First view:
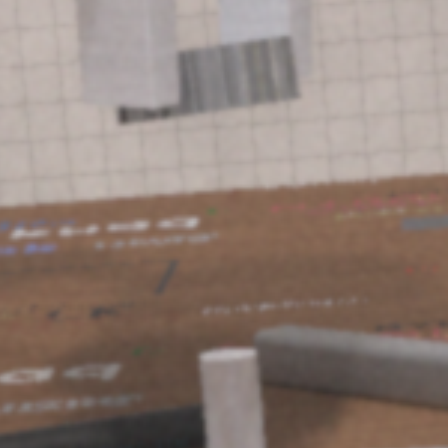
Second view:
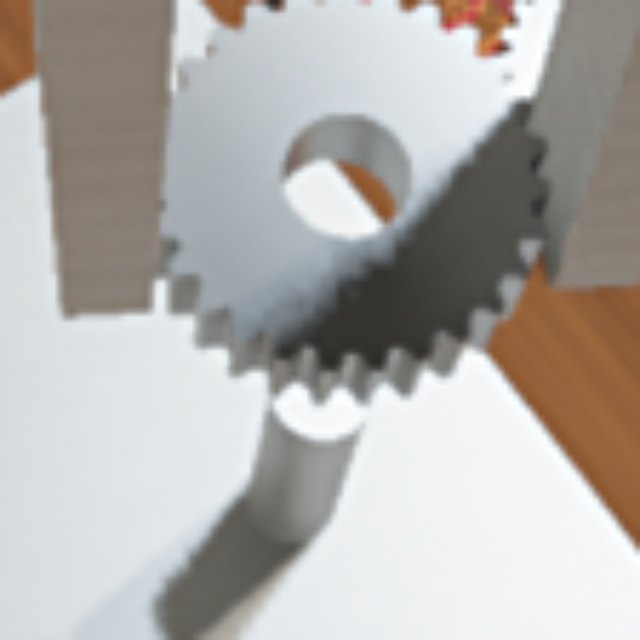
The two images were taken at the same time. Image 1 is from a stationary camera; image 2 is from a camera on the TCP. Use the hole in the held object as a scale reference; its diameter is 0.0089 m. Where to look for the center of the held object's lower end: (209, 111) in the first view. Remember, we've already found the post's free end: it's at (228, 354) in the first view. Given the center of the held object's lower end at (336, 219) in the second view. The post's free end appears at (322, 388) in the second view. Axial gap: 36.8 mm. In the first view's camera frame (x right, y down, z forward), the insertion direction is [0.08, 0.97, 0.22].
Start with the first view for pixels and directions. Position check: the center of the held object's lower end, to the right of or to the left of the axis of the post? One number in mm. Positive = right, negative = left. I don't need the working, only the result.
0.5

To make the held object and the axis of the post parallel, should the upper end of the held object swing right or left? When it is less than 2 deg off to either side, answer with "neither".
right

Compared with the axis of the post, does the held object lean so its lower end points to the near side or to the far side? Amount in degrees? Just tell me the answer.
5 deg to the near side

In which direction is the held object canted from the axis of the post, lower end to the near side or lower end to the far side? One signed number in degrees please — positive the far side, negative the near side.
-5

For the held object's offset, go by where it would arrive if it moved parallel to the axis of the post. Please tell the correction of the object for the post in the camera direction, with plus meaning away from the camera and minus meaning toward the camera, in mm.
-3.2 mm

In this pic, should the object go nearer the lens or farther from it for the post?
Nearer
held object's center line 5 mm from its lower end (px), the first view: (204, 78)
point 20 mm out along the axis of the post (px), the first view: (216, 224)
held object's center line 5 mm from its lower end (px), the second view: (342, 196)
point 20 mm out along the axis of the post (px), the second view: (348, 292)
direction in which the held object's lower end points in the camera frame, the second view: [0.10, 0.22, 0.97]
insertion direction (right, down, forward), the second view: [0.07, 0.32, 0.94]
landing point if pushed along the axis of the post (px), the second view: (290, 408)
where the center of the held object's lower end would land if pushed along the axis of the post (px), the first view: (230, 350)
